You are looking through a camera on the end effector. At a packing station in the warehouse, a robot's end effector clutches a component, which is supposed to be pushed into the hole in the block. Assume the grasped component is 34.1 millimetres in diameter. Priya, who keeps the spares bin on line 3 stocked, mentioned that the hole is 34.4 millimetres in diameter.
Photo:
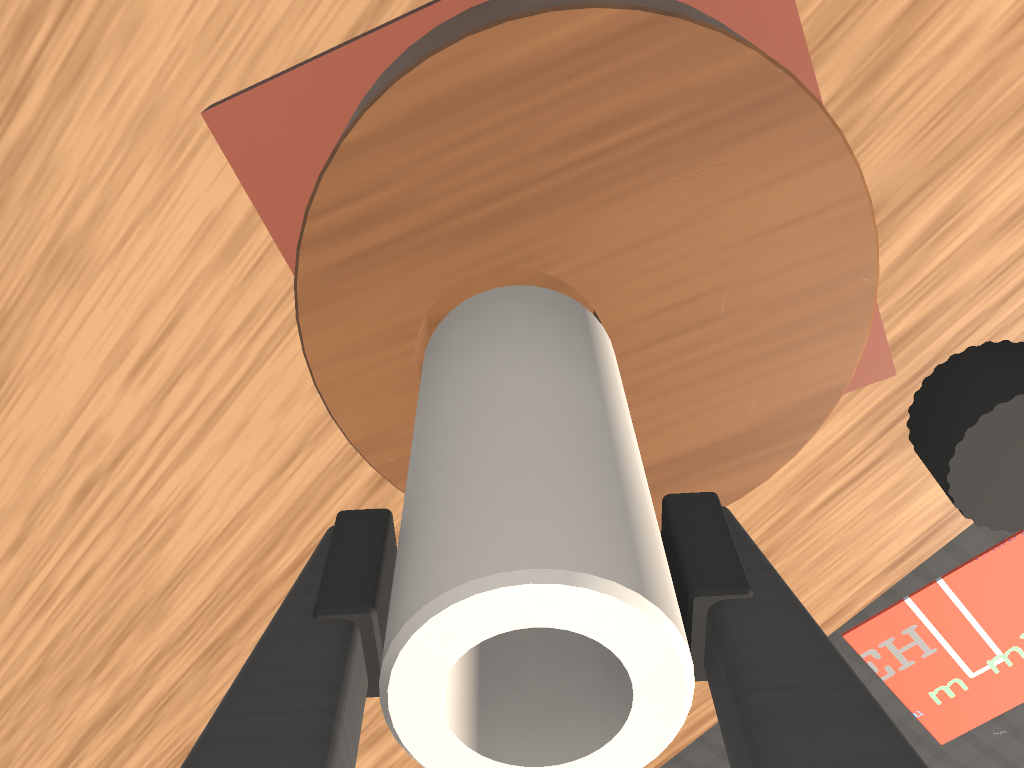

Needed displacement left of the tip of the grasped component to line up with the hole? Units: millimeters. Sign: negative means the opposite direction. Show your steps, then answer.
Leading end at (519,375), hole at (511,358)
Gap along the axis ≈ 4.4 mm
Pushed straight in, it lands at (518,363)
Its miss has a component of 7.2 px right
Scale that way ≈ 5.58 px/mm
Offset = 7.2 / 5.58 = 1.3 mm
Final answer: +1.3
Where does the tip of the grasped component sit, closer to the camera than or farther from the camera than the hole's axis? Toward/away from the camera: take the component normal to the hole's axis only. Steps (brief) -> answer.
Leading end at (519,375), hole at (511,358)
Gap along the axis ≈ 4.4 mm
Pushed straight in, it lands at (518,363)
Its miss has a component of 6.2 px farther from the camera
Scale that way ≈ 4.98 px/mm
Offset = 6.2 / 4.98 = 1.2 mm
Final answer: farther
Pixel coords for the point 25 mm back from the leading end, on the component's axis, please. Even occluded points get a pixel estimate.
(523,451)
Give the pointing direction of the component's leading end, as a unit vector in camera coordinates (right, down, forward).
[-0.02, -0.47, 0.88]
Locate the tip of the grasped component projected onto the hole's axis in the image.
(511,369)
